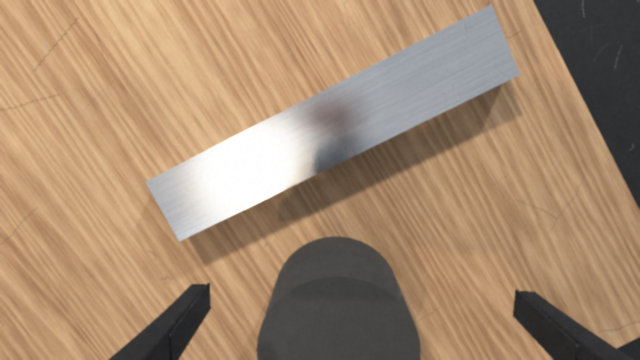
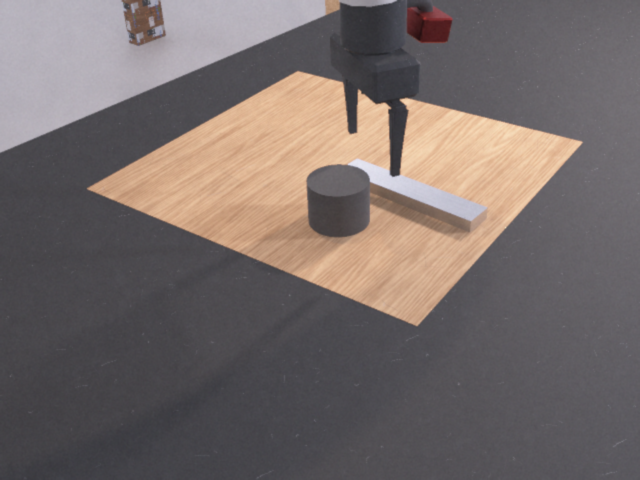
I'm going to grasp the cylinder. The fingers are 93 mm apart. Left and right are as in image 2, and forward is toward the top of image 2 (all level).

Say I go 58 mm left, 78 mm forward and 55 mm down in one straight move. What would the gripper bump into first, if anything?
The cylinder
